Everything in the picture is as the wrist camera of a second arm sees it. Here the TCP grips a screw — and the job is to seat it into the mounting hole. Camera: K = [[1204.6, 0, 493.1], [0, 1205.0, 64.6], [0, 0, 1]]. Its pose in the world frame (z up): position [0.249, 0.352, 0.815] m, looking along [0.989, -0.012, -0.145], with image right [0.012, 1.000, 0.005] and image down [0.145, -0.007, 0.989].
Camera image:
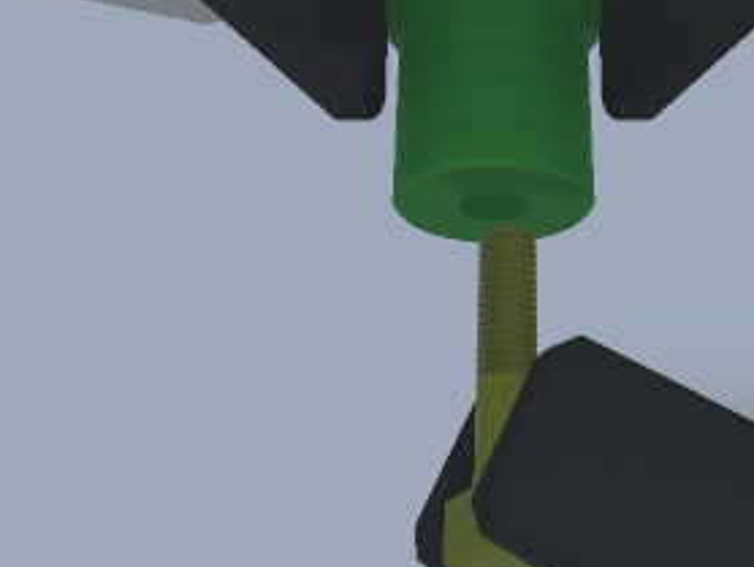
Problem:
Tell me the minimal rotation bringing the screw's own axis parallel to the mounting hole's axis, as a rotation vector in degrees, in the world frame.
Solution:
[0, 9, 0]
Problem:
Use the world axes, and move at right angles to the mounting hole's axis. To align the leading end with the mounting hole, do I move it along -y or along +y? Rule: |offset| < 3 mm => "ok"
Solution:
ok
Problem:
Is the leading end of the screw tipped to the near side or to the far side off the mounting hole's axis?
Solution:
far side
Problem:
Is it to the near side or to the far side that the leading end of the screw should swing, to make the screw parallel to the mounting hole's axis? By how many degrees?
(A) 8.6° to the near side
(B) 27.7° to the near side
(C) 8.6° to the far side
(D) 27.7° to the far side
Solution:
A
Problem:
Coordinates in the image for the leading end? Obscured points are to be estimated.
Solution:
(507, 239)
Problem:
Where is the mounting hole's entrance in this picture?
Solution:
(493, 207)
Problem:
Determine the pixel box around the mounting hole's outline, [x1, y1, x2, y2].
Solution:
[458, 193, 528, 220]
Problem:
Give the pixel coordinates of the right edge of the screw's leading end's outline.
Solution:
(536, 239)
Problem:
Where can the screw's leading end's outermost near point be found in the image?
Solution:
(507, 224)
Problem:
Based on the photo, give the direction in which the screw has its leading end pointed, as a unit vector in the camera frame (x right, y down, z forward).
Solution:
[0.01, -0.78, 0.62]
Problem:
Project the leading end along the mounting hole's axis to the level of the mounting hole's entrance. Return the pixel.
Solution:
(507, 209)
